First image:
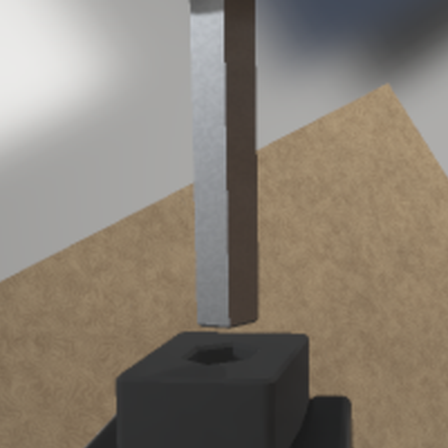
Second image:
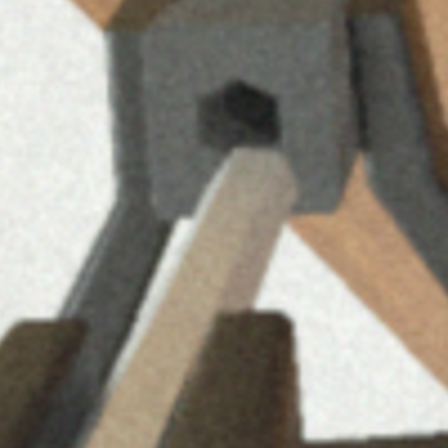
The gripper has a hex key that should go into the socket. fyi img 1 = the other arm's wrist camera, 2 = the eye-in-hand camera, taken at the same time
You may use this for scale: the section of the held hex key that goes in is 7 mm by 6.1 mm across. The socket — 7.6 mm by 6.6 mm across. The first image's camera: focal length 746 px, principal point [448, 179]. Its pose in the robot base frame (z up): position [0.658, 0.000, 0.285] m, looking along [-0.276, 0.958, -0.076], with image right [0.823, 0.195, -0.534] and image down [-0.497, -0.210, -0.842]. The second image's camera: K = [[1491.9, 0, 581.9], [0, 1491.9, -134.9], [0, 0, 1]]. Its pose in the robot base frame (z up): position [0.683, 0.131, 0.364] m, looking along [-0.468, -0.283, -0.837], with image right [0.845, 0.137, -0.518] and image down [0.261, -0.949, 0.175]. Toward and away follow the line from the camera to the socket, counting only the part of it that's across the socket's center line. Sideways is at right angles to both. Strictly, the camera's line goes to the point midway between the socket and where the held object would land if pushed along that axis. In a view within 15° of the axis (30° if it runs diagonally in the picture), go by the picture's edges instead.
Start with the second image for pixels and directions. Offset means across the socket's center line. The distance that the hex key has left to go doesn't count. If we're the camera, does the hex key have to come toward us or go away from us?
toward us
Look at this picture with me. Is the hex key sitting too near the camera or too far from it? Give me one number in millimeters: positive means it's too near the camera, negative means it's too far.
-2.0 mm
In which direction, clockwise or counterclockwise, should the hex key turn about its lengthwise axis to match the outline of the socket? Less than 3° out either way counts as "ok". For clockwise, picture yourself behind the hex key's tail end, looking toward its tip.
Clockwise
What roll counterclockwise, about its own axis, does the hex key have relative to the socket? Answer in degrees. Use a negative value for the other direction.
20
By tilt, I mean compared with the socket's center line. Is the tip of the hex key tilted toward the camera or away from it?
toward
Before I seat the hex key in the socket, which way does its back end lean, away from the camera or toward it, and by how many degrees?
Away from the camera, by 2 degrees.
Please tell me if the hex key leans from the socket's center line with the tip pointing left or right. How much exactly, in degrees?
Left, 2°
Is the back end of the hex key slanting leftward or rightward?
It slants rightward.
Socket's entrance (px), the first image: [221, 352]
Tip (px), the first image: [227, 320]
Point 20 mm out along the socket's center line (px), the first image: [218, 170]
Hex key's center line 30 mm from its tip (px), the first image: [222, 28]
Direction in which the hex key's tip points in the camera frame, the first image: [-0.02, 0.99, 0.11]
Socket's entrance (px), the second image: [241, 123]
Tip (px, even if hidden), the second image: [257, 182]
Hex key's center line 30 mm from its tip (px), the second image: [172, 372]
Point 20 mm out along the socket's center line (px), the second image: [184, 209]
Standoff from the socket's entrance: 4.6 mm
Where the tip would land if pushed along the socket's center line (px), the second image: [267, 163]
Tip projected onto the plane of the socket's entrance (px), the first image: [228, 363]
